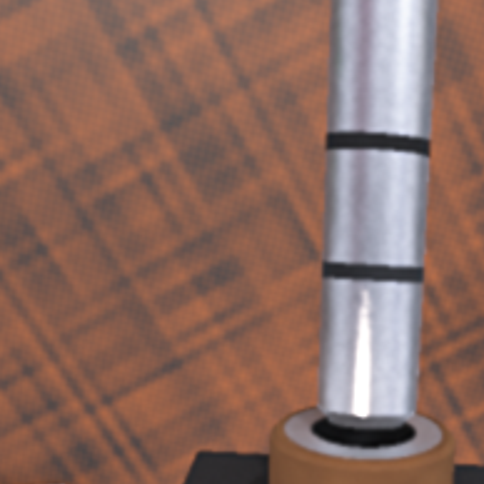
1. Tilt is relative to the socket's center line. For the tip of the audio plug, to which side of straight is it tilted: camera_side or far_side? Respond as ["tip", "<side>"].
["tip", "camera_side"]
